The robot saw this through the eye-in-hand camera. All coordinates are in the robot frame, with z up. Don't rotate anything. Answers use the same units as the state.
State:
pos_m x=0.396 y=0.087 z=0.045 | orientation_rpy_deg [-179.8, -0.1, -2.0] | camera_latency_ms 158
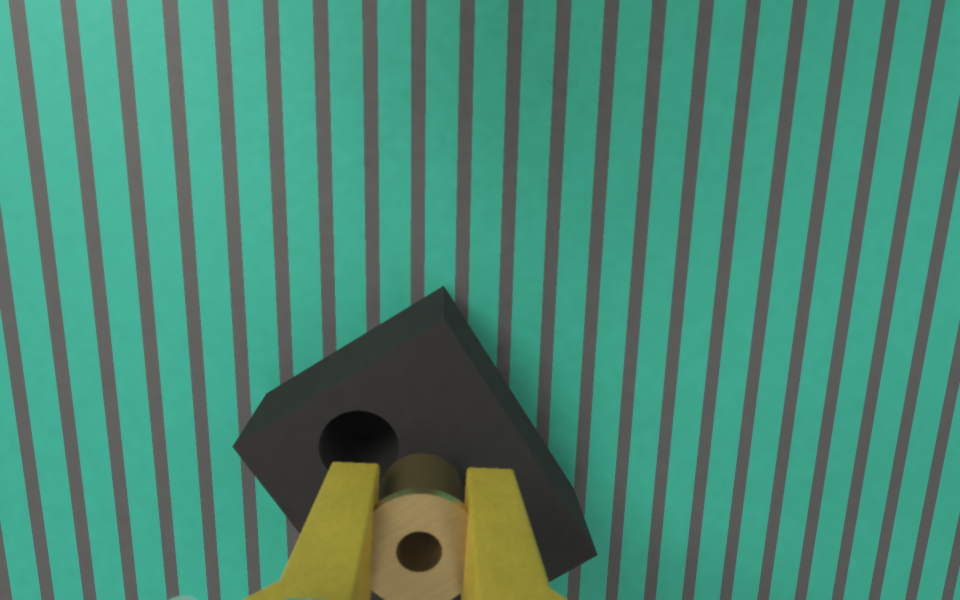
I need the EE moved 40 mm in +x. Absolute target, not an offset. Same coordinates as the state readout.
x=0.436 y=0.087 z=0.045
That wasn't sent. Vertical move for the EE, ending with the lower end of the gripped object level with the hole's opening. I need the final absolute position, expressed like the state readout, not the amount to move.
x=0.396 y=0.087 z=0.038
